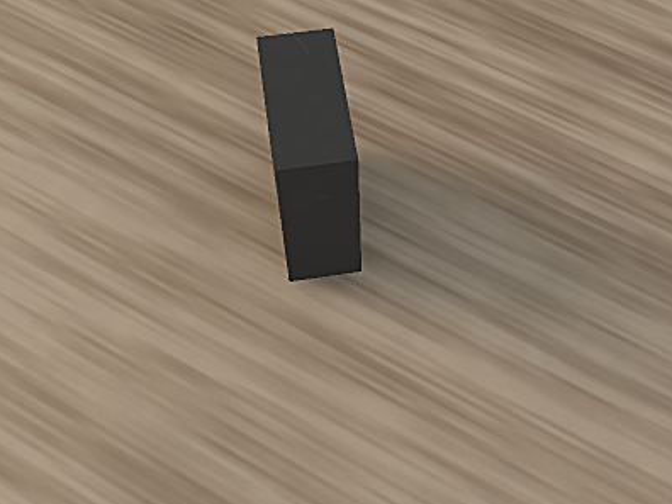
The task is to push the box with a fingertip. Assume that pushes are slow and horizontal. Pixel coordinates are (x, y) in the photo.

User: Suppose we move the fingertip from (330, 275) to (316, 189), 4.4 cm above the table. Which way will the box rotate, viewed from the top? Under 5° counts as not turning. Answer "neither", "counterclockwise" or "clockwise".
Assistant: neither
